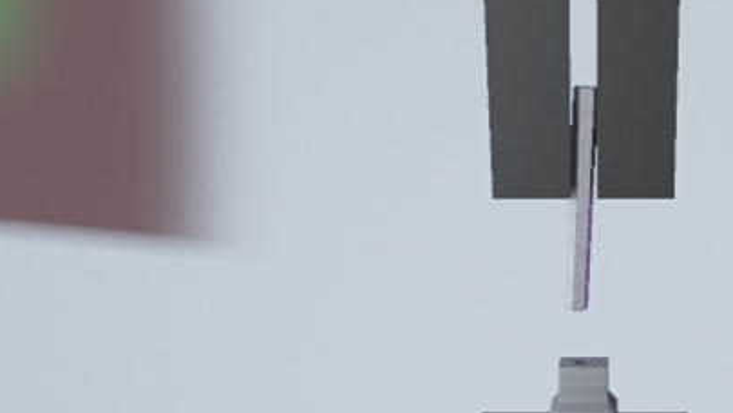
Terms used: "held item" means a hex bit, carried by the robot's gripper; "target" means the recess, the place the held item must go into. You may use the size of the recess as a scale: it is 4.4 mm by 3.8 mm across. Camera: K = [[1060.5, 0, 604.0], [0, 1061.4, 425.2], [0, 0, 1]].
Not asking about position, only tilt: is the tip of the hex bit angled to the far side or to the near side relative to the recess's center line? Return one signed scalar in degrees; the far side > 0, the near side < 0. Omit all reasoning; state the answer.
8
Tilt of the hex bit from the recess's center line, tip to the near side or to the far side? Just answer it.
far side
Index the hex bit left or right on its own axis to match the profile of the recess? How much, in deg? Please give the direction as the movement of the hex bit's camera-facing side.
Unclear from this view: somewhere between 15° right and 50° right. A closer look or another angle would help.
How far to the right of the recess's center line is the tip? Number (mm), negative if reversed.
-1.3
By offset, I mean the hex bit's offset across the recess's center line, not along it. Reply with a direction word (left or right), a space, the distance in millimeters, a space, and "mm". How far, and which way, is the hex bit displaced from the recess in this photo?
left 1.3 mm
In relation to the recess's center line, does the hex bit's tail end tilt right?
yes
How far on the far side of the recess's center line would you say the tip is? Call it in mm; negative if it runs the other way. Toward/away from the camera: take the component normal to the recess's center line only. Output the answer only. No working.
1.3
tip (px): (576, 308)
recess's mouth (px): (584, 362)
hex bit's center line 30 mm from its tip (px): (584, 122)
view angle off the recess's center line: 79°
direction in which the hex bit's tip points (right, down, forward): [-0.05, 0.92, 0.39]
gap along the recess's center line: 8.7 mm
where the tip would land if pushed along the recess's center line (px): (576, 360)
